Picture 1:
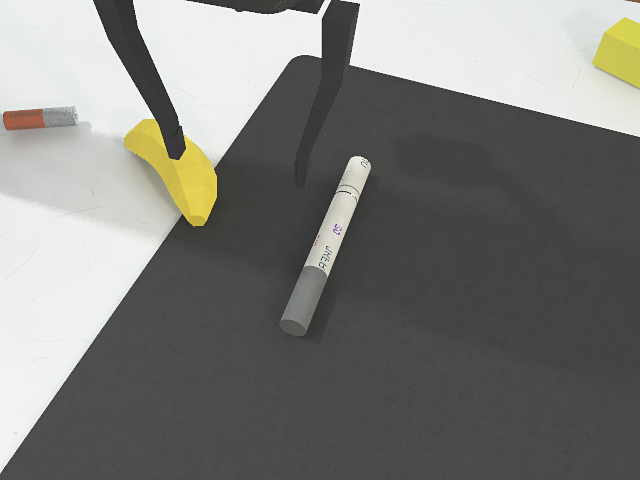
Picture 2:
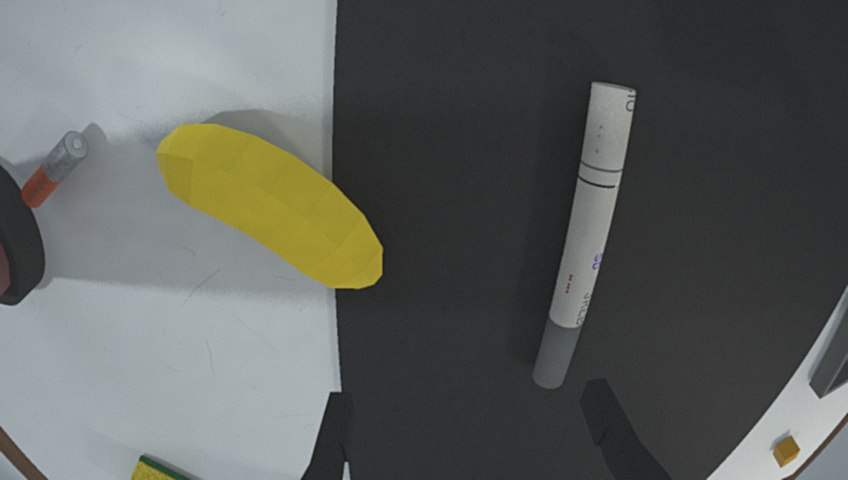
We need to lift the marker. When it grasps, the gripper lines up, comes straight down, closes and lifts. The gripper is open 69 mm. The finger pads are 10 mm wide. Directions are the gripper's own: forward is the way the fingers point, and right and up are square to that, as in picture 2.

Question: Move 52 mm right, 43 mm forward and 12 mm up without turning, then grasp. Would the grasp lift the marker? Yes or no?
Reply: No

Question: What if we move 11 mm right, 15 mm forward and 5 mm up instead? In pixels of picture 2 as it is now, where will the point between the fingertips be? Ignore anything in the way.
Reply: (503, 352)

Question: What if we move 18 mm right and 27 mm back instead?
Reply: (553, 473)
